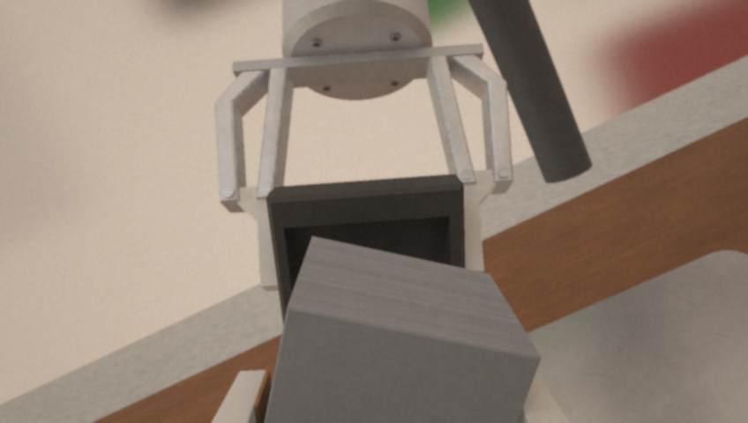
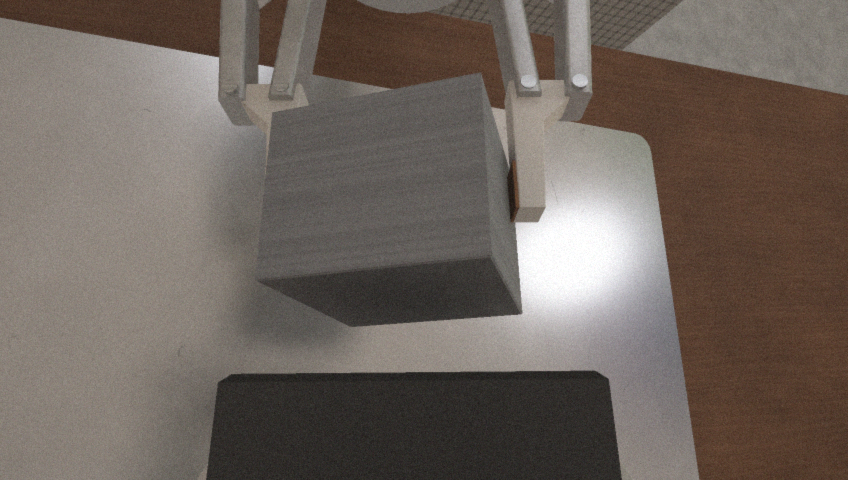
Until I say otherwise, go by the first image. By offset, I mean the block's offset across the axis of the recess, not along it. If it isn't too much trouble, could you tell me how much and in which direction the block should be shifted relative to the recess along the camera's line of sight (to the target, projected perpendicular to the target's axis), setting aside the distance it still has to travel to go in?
1.2 mm toward the camera

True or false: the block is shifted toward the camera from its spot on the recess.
False

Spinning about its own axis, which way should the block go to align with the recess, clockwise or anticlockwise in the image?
It should go anticlockwise.

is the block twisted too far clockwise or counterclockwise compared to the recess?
clockwise

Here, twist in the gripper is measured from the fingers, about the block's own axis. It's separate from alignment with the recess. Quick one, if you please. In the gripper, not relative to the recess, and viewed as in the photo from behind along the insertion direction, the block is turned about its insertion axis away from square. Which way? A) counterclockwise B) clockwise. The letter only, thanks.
B

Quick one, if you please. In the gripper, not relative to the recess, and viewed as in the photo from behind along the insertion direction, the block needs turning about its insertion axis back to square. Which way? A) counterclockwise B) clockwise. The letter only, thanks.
A

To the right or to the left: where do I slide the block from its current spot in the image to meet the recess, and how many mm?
To the left, 2.6 mm

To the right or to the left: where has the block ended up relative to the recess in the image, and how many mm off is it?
To the right, 2.6 mm
